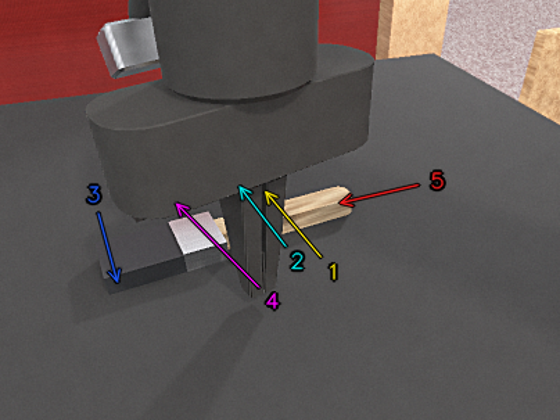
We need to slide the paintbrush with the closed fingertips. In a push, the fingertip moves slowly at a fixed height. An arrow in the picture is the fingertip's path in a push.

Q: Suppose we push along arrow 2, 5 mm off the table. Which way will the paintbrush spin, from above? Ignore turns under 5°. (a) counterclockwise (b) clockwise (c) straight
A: a

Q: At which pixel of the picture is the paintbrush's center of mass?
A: (216, 235)

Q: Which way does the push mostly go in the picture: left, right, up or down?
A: up

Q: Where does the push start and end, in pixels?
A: From (285, 246) to (240, 187)
